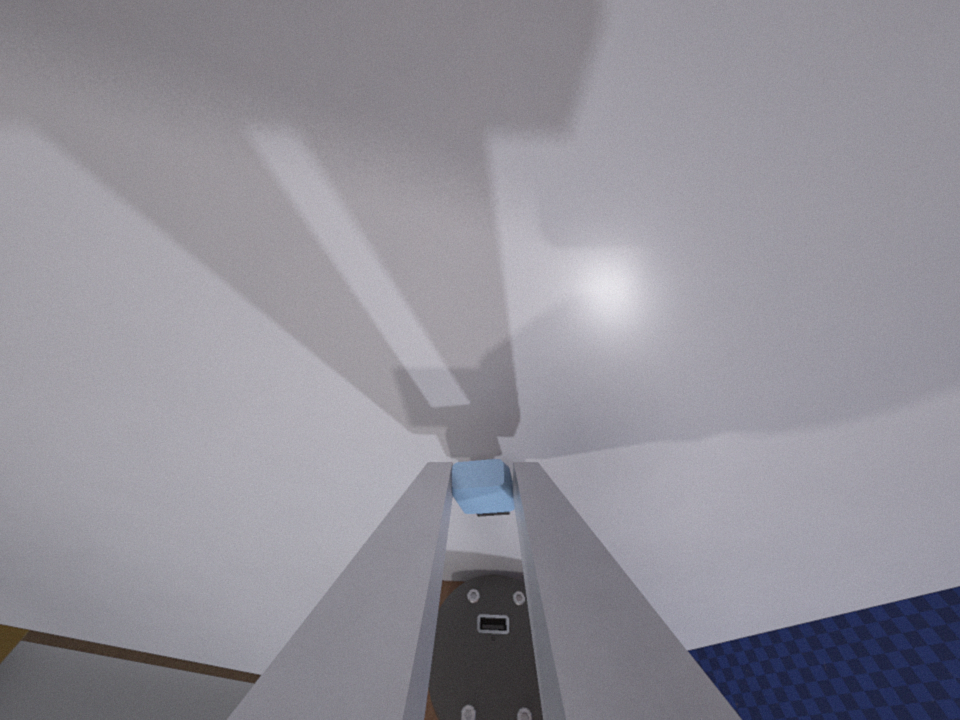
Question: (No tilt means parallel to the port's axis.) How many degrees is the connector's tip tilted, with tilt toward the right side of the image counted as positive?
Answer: 8.9°

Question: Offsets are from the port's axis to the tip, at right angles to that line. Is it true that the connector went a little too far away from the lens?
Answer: Yes

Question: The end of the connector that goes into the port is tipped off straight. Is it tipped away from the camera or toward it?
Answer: away

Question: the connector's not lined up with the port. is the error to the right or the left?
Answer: to the left

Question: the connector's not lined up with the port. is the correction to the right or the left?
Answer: to the right

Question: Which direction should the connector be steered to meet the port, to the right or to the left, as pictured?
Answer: It should be steered to the right.
